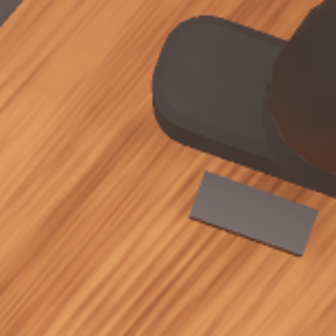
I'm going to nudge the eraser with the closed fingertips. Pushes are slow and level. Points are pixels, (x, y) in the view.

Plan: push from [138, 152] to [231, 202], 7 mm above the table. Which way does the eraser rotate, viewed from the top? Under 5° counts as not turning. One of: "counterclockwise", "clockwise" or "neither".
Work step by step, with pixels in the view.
In the view, it goes mostly right.
The center of mass is at [253, 214].
The push's line passes through the center of mass.
Pushing right, through the center of mass, slides it with almost no turn.
Answer: neither
